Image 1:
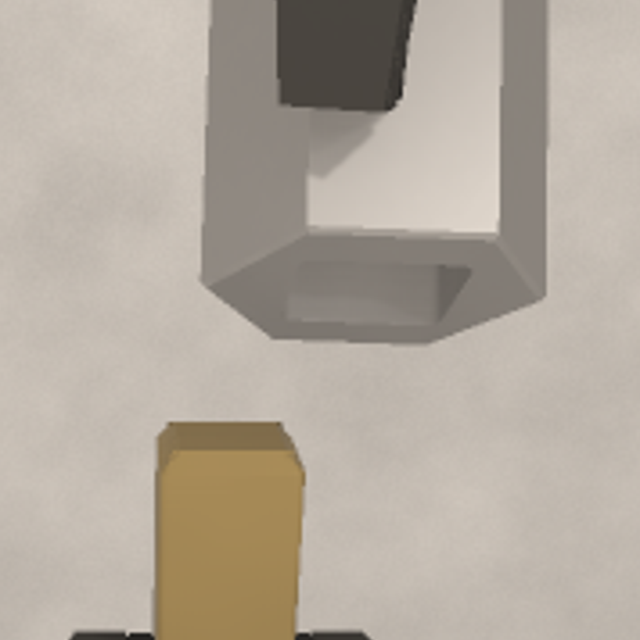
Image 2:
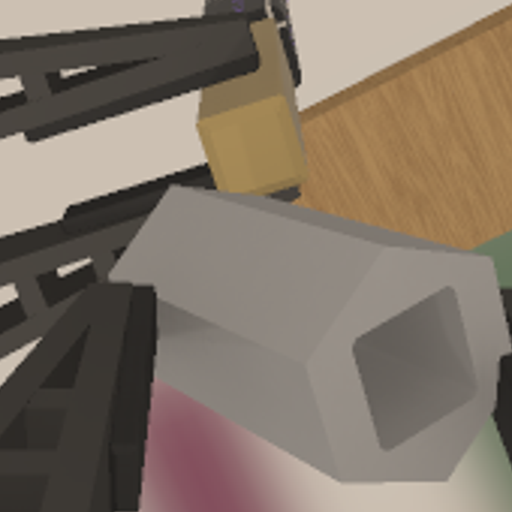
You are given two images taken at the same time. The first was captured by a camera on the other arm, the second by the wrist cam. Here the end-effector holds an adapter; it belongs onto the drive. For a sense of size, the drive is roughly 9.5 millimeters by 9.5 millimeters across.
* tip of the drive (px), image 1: (228, 436)
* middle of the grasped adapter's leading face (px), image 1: (372, 294)
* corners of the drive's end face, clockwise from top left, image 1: (167, 420), (281, 420), (293, 453), (172, 453)
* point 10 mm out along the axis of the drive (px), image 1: (234, 286)
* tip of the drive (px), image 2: (253, 154)
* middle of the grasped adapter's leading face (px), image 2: (202, 282)
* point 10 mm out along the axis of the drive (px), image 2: (254, 183)
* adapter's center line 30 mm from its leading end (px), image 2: (391, 358)
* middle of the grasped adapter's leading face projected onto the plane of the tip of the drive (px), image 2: (205, 244)
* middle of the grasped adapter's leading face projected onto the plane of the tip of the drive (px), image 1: (359, 470)
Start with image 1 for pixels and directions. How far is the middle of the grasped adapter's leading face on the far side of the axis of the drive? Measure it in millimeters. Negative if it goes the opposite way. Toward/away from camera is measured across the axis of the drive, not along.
-7
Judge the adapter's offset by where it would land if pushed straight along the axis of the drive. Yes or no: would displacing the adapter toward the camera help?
No
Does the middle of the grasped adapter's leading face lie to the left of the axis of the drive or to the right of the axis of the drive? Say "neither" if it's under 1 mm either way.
right
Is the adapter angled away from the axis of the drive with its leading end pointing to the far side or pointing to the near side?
near side
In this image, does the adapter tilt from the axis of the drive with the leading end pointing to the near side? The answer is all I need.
yes
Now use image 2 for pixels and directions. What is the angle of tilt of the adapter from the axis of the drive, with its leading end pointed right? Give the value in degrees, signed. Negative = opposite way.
-30
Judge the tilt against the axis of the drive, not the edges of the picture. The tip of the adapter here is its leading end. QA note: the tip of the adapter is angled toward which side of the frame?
Left
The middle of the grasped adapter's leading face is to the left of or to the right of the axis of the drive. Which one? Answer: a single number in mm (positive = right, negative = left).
-5
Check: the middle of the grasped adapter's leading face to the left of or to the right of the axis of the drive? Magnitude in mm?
left, 5 mm
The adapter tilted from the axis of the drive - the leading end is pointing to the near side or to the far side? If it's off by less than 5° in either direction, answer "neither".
far side
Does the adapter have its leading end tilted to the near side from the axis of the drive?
no
